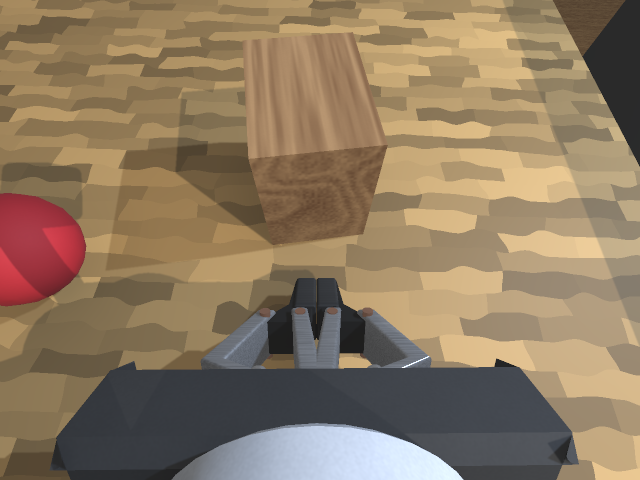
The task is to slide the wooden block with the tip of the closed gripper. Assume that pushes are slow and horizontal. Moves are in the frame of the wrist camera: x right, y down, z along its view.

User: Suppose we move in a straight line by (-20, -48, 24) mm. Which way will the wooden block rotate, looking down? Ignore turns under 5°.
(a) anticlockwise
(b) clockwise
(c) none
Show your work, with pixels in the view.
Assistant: The push goes from (316, 293) to (284, 208).
In the view, it goes mostly up.
The center of mass is at (309, 147). Projected to the push's height, it's at (310, 179).
The push's line passes left of the center of mass.
Pushing up, left of the center of mass, turns it clockwise.
Answer: b

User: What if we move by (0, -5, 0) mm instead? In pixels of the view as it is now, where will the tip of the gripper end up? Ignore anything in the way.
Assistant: (316, 283)

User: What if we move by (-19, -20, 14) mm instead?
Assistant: (283, 254)

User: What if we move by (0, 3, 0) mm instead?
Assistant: (316, 298)
